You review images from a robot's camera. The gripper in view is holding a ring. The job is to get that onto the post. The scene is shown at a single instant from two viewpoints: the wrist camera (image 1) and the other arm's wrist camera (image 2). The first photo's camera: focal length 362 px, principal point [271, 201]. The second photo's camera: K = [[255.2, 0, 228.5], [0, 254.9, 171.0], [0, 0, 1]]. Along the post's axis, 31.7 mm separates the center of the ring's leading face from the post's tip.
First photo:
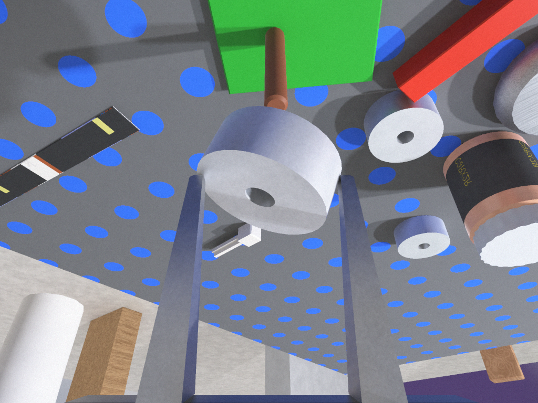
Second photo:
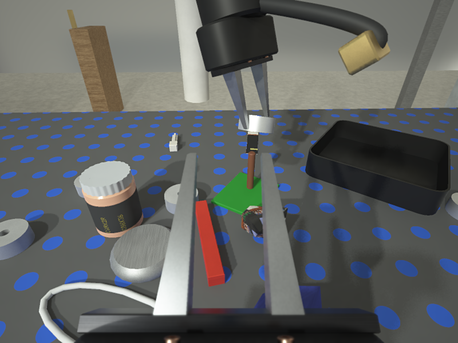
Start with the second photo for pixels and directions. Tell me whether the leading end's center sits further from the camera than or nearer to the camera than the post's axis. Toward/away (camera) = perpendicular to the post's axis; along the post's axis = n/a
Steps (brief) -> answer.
The second photo: leading end at [255, 131], post at [251, 152]
The first photo: leading end at [279, 155], post at [276, 106]
Let g be the gap along the axis, d the offset away from the second photo's camera, and s the offset to the right in the second photo
s ≈ 2.9 mm
In the second photo it looks 26.6 mm out along the axis: 0.88 g + 0.48 d = 26.6
In the first photo it looks 0.7 mm across the axis (right is positive): -0.87 d - 0.49 s = 0.7
Solving: g = 31.6 mm, d = -2.4 mm
Final answer: Nearer
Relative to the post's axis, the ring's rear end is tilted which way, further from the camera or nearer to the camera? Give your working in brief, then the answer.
If it were straight, the ring would be seen about 66° from end-on
It's seen about 87° from end-on
Its rear end leans 87 - 66 = 21° further from the camera, so its leading end points nearer to the camera
Final answer: Further
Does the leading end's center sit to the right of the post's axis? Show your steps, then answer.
Leading end at [255, 131], post at [251, 152]
Gap along the axis ≈ 31.7 mm
Pushed straight on, it lands at [254, 153]
Its miss has a component of 2.2 px to the right
Scale that way ≈ 0.77 px/mm
Offset = 2.2 / 0.77 = 2.9 mm
Final answer: Yes
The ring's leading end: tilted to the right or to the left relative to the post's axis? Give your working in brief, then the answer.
Leading end at [255, 131]
10 mm back along its center line: [256, 122]
If it were straight, that would be at [256, 123]
The difference has a component of 0.6 px to the right
At about 0.83 px/mm, that's 0.6 / 0.83 = 0.7 mm
Its rear end leans asin(0.7 / 10) = 4° that way, so its leading end points to the left
Final answer: Left
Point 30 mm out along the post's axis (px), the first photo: [276, 159]
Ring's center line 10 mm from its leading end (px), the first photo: [268, 178]
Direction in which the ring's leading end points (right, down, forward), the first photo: [0.35, -0.80, 0.49]
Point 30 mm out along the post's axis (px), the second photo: [253, 131]
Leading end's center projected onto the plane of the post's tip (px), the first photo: [277, 98]
